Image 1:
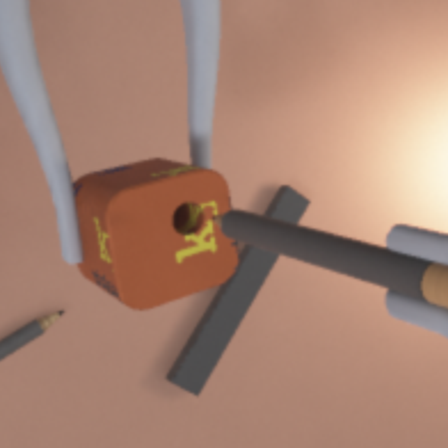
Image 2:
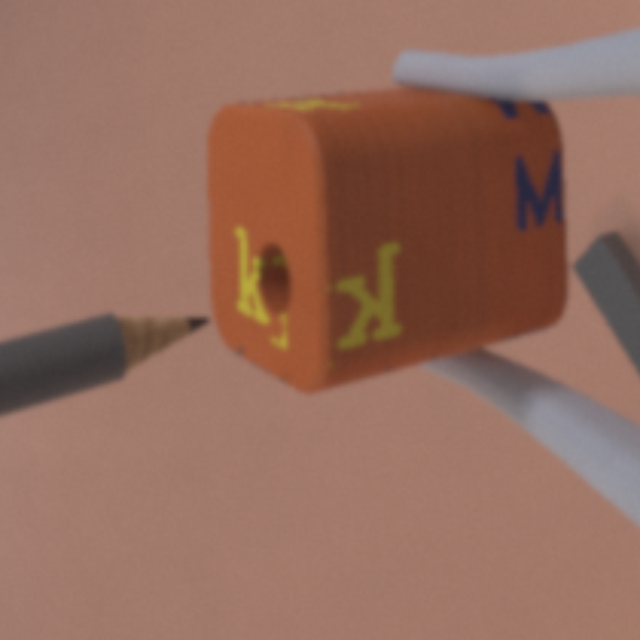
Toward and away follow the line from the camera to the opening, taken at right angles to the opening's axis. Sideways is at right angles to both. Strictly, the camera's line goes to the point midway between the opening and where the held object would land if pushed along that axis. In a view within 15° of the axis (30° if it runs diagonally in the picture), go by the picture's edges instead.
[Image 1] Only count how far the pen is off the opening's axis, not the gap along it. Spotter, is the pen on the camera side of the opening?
No

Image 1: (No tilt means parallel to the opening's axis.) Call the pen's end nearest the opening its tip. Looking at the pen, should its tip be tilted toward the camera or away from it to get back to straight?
away

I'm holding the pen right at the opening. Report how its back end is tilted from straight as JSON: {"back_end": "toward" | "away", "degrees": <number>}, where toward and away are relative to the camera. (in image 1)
{"back_end": "away", "degrees": 4}

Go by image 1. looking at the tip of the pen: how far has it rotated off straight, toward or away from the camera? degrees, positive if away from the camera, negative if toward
-4°

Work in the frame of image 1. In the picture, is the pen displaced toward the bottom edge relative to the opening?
No

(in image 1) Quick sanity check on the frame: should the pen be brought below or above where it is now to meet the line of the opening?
Below

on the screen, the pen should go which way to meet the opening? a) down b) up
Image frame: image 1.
a
